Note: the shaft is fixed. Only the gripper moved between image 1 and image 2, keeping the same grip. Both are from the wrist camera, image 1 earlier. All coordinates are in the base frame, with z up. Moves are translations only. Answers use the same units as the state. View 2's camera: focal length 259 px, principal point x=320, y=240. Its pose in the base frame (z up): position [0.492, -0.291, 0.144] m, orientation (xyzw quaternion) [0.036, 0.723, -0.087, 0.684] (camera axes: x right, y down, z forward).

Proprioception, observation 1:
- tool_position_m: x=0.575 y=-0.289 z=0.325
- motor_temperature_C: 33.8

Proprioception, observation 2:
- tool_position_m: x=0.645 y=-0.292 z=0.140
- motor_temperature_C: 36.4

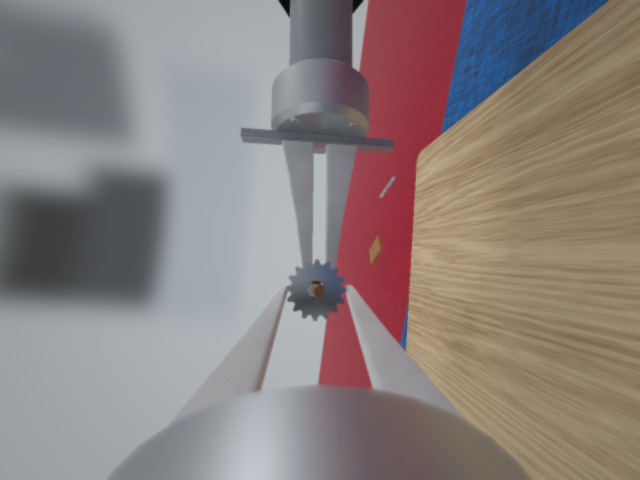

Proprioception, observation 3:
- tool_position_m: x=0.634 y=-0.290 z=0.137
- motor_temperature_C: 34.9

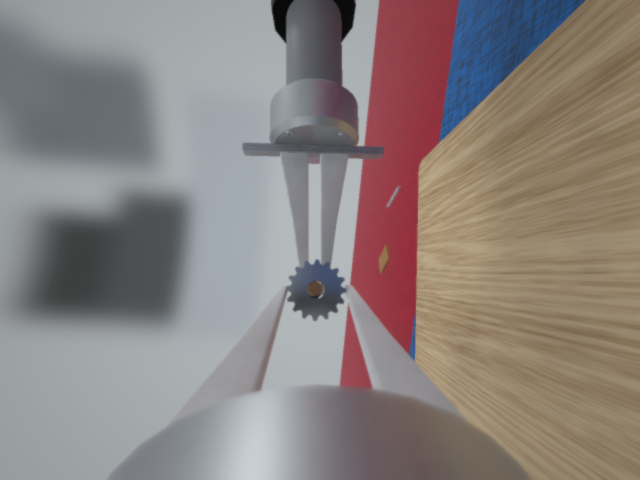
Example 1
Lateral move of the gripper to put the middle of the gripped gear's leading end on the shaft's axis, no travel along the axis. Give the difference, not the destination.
x=0.000 y=-0.001 z=-0.001
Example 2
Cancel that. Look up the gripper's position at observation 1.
x=0.575 y=-0.289 z=0.325
